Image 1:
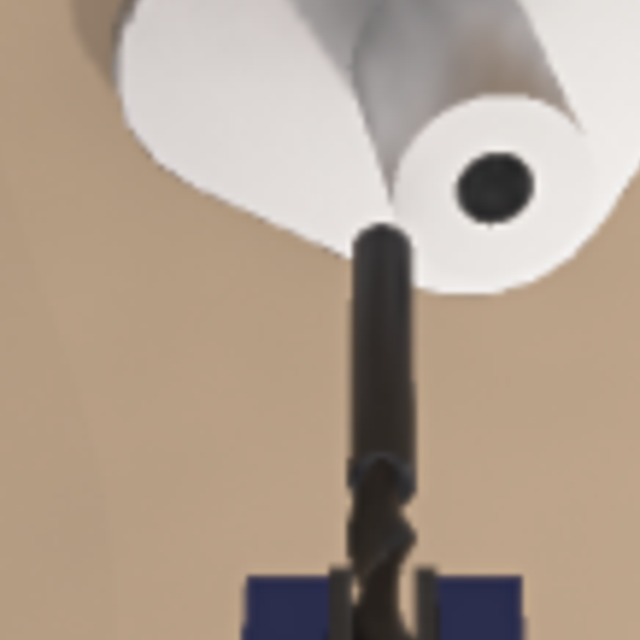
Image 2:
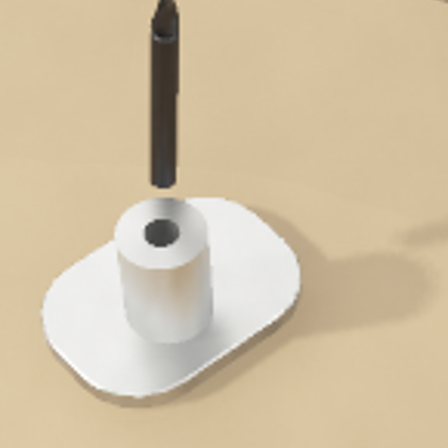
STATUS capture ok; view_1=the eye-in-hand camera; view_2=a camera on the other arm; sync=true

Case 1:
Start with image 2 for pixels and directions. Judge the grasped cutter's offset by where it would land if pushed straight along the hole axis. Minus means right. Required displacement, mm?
0.9 mm
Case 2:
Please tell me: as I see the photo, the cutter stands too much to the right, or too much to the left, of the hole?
Too much to the right
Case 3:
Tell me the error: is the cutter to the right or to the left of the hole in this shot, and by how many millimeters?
To the right, 0.9 millimeters
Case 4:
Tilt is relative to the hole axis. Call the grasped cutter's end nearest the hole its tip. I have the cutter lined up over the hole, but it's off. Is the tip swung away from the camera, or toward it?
Toward the camera.
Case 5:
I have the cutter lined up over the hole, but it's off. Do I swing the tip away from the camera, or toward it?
Away from the camera.
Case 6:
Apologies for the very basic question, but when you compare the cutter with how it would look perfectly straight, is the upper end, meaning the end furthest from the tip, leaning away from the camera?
Yes
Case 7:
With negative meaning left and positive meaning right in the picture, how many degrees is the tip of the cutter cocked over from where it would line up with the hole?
-5°
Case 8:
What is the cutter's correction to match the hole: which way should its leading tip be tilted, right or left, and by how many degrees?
Right, 5 degrees
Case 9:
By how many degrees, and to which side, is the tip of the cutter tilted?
5° to the left
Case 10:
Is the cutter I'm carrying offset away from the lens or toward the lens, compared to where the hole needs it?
It's offset away from the lens.
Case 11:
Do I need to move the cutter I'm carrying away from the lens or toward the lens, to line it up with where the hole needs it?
I need to move it toward the lens.
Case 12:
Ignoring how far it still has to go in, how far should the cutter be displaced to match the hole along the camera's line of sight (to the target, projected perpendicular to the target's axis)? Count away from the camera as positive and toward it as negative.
-7.6 mm
